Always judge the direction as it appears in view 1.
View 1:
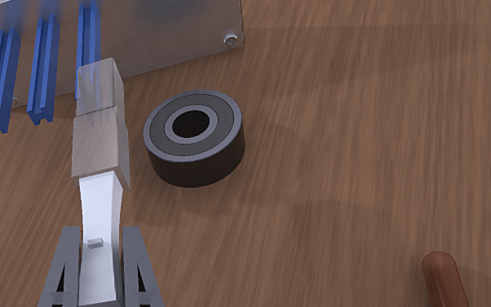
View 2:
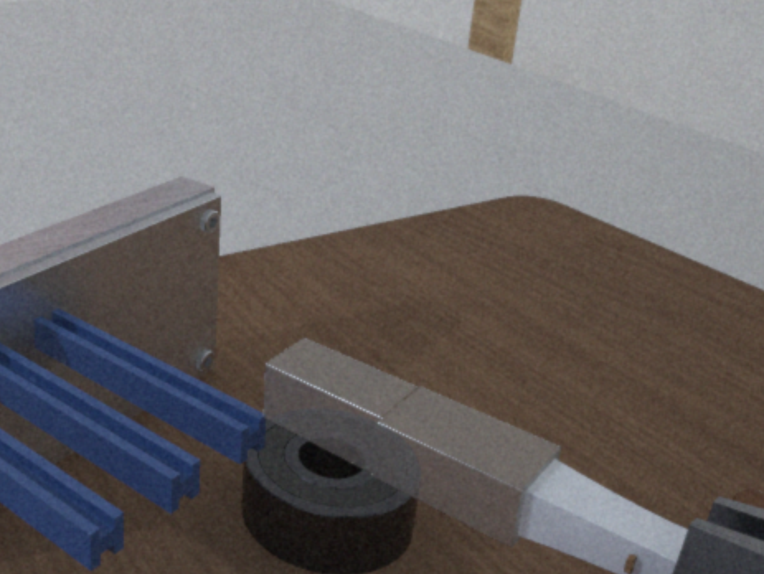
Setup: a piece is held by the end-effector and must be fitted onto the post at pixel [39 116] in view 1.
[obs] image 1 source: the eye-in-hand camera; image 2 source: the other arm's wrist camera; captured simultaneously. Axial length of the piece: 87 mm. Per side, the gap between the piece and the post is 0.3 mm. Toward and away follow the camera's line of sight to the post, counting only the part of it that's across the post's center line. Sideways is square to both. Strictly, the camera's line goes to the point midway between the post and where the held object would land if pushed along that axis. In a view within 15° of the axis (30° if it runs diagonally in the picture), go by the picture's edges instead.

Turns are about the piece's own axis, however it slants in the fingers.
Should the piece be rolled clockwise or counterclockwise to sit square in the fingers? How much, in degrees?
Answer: 20° clockwise
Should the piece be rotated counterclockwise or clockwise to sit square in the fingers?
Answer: Clockwise
